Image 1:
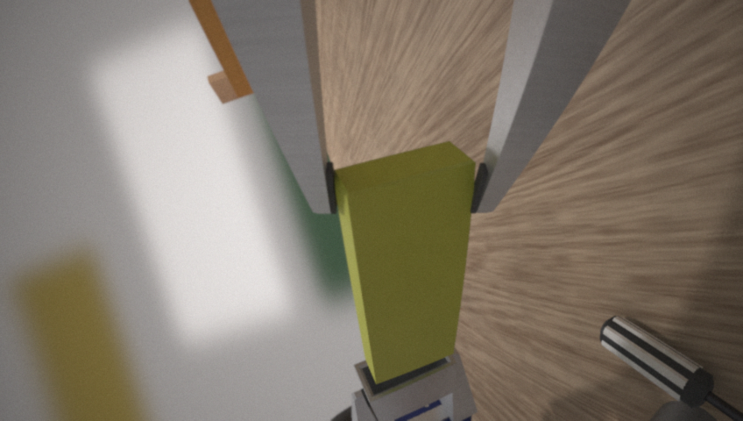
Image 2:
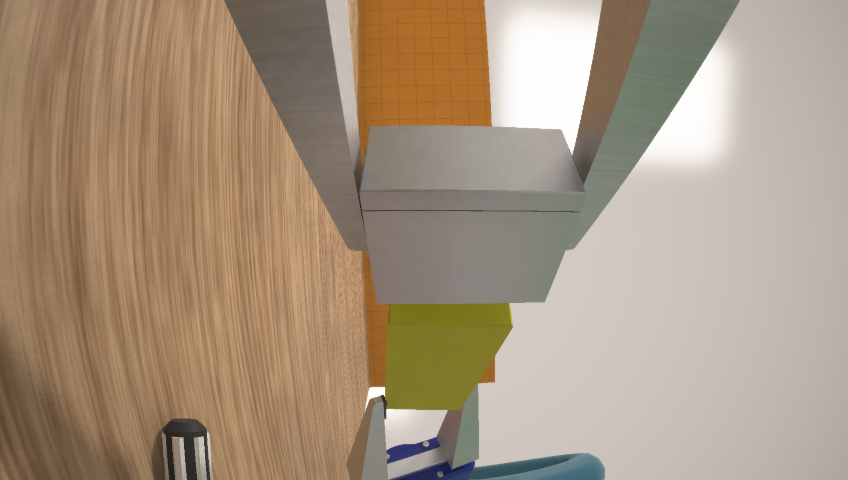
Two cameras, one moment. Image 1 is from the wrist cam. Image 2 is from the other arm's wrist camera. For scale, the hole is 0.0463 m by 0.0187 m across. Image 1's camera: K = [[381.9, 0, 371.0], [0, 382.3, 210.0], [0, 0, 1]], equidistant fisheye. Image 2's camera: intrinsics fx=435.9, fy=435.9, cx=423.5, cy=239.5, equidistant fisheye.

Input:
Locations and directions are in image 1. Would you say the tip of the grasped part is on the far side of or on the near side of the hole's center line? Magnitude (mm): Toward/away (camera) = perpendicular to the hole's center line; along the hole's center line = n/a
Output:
3.1 mm to the near side
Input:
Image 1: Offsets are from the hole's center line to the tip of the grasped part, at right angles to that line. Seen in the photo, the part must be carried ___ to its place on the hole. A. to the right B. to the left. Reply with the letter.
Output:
B
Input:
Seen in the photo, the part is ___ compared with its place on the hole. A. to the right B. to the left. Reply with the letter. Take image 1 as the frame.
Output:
A
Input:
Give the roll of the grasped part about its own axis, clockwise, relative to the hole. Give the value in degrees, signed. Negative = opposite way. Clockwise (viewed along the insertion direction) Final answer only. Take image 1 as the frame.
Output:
+1
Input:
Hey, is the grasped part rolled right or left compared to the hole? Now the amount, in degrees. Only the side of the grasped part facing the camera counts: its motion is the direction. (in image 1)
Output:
1° left
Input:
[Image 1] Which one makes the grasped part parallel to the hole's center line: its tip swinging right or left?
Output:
right
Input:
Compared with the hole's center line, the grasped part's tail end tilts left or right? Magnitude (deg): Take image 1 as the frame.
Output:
4° right
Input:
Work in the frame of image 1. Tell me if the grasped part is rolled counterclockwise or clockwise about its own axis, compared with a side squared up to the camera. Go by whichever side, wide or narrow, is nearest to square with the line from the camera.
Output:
counterclockwise
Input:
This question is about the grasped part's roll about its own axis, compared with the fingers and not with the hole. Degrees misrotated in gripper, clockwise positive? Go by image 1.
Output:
-20°
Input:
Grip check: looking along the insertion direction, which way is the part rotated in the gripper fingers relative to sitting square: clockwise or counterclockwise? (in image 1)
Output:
Counterclockwise
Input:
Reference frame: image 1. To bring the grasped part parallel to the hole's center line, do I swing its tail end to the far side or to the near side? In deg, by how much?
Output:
5° to the near side
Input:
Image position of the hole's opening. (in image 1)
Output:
x=404, y=364
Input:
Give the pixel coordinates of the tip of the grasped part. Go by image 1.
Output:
x=409, y=357
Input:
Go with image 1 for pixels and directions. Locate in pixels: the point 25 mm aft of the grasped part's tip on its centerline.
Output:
x=409, y=331
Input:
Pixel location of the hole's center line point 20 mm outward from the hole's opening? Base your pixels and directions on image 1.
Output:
x=401, y=349
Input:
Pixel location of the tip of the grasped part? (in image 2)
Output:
x=451, y=304
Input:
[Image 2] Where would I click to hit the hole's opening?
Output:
x=460, y=270
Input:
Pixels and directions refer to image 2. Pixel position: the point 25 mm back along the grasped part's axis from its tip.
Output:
x=442, y=333
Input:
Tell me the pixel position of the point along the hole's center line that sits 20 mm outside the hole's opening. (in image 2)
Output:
x=456, y=302
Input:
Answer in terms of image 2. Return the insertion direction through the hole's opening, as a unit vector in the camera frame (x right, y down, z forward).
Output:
[0.00, -0.64, -0.76]
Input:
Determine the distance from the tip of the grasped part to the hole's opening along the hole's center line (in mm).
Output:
14.9
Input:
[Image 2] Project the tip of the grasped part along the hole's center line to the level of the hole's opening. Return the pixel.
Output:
x=453, y=280
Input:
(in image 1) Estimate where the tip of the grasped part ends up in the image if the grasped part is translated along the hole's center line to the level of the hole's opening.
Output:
x=411, y=368
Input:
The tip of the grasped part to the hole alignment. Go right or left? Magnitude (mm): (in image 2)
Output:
1.9 mm right
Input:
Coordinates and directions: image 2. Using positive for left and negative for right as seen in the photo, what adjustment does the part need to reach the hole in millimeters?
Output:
-1.9 mm
